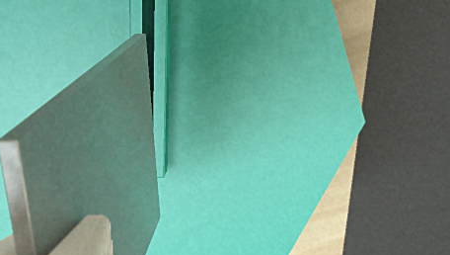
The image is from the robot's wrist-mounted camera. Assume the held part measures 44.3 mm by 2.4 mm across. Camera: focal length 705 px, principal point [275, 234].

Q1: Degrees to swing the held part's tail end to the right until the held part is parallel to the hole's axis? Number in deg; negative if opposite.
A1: 0
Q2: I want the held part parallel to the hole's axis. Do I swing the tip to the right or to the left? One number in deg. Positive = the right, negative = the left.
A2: 0
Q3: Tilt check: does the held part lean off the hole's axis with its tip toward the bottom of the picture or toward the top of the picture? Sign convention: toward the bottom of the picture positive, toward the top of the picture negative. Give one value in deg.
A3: 0
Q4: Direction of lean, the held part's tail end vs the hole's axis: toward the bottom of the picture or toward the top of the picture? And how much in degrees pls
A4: 0°
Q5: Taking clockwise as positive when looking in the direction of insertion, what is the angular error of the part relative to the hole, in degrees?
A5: -5°
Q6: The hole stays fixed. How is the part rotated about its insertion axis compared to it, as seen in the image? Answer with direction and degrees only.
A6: counterclockwise 5 degrees
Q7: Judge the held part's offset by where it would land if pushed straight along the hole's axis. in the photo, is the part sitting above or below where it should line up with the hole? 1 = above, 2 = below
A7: 2
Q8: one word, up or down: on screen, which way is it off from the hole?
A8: down
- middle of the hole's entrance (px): [147, 80]
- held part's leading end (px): [148, 130]
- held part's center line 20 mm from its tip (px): [132, 155]
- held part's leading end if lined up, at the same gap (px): [137, 92]
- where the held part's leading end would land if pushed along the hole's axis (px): [157, 115]
